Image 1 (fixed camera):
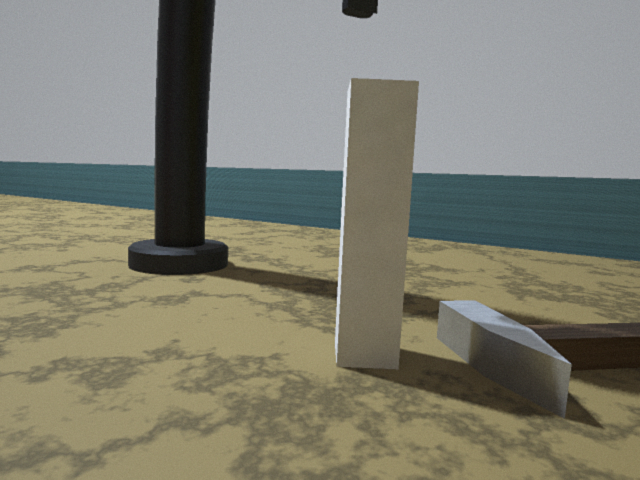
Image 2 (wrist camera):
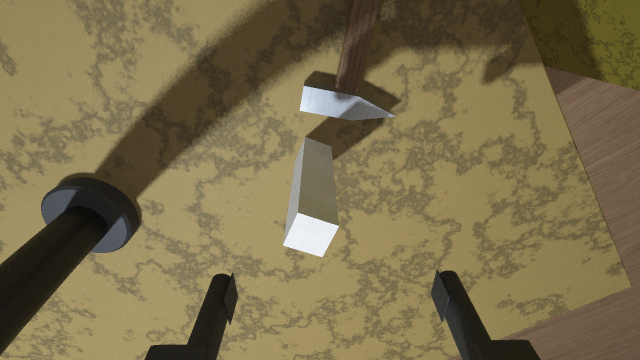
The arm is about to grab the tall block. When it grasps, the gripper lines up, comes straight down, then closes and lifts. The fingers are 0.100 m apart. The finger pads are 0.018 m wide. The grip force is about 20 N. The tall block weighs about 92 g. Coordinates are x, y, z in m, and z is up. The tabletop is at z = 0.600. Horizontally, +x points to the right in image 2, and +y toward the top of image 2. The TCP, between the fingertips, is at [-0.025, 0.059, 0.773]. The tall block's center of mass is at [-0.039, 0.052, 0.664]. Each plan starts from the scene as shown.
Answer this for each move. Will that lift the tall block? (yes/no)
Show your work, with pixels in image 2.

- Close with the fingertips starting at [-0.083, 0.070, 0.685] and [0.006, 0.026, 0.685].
Open fingertips: [250, 179] and [367, 226]
Their height above the table: 0.085 m
Way in: clear.
The fingers overlap it by 0.042 m from their tips.
Width at the pads: 0.028 m
Once gripped, the pads press on it head-on.
Weight: about 92 g
Center of mass: [312, 185], 0.003 m horizontally from the middle of where it's gripped
The pads can hold that.
Answer: yes

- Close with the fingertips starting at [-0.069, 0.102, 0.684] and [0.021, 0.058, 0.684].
Open fingertips: [266, 138] and [389, 192]
Their height above the table: 0.084 m
Way in: clear.
Between the pads: nothing. They close 0.008 m to the side of it.
Answer: no

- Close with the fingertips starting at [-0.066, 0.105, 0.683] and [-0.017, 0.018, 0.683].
Open fingertips: [271, 133] and [338, 232]
Their height above the table: 0.083 m
Way in: clear.
The fingers overlap it by 0.045 m from their tips.
Width at the pads: 0.042 m
Once gripped, the pads press on it head-on.
Weight: about 92 g
Center of mass: [312, 185], 0.003 m horizontally from the middle of where it's gripped
The pads can hold that.
Answer: yes

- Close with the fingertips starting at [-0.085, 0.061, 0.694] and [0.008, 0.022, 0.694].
Open fingertips: [248, 196] and [370, 237]
Their height above the table: 0.094 m
Way in: clear.
The fingers overlap it by 0.033 m from their tips.
Width at the pads: 0.028 m
Once gripped, the pads press on it head-on.
Weight: about 92 g
Center of mass: [312, 185], 0.010 m horizontally from the middle of where it's gripped
The pads can hold that.
Answer: yes

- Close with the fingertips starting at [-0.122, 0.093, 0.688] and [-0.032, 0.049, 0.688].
Open fingertips: [190, 152] and [320, 205]
Their height above the table: 0.088 m
Way in: a finger hits the tall block at [327, 229].
Answer: no
